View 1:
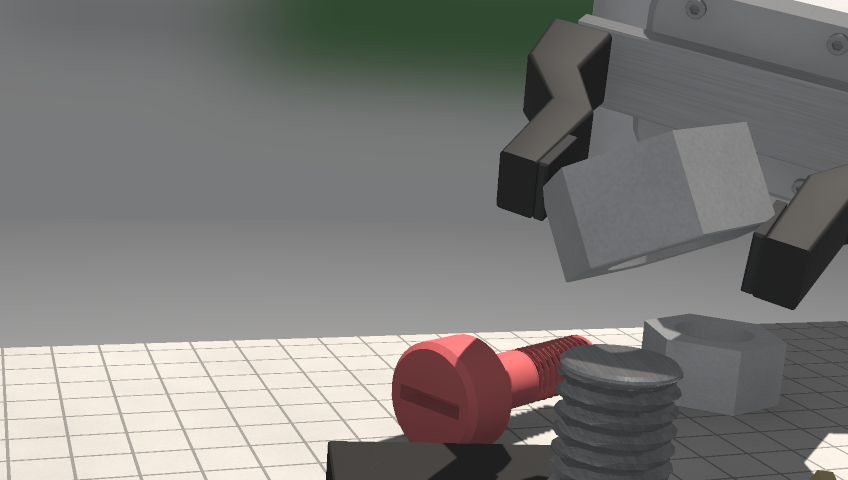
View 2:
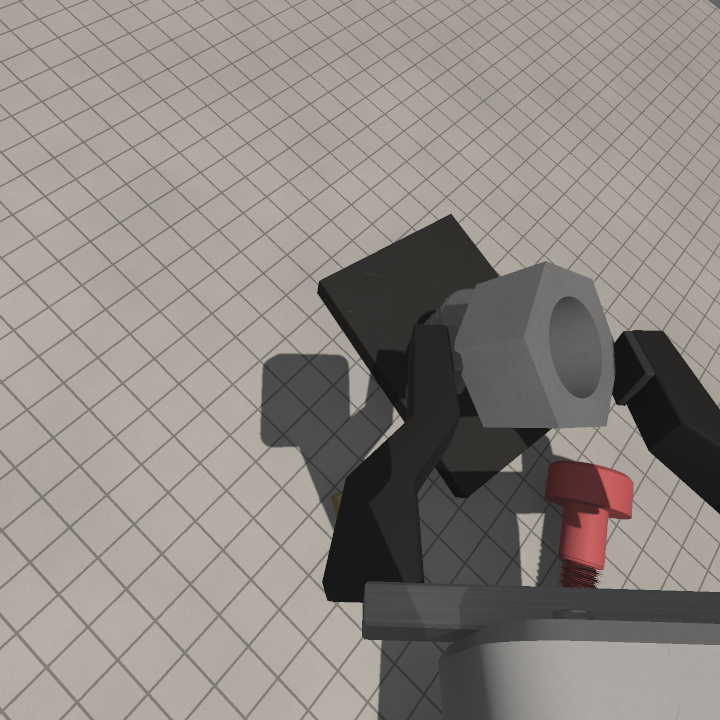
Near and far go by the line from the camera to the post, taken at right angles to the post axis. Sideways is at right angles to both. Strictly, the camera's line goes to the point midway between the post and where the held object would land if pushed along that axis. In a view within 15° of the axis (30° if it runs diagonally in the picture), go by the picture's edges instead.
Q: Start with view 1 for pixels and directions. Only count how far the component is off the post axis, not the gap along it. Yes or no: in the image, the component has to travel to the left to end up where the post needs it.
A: Yes
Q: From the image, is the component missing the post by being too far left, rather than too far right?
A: No
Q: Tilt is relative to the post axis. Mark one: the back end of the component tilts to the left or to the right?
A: left
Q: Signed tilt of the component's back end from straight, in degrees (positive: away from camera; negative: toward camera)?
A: +14°
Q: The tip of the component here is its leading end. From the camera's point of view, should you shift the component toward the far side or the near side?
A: The near side
